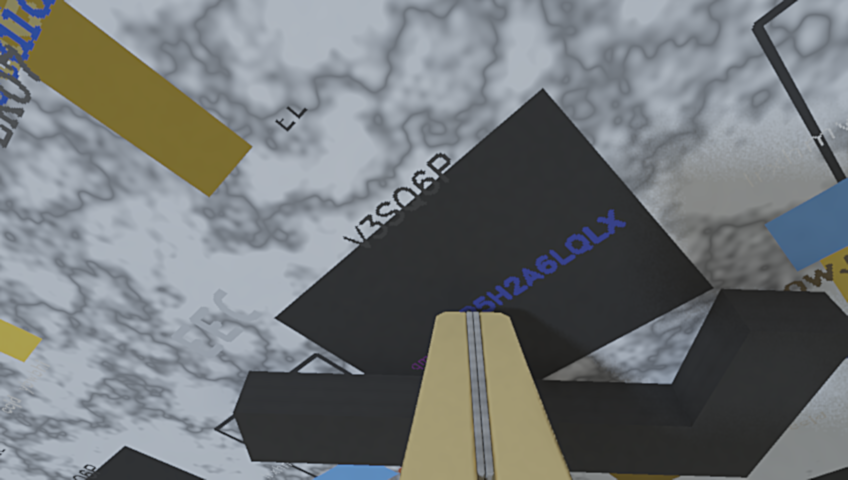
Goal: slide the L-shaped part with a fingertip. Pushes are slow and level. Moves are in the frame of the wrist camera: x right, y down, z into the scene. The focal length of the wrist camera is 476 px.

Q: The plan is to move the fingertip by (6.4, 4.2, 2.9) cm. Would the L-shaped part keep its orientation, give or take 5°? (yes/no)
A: no
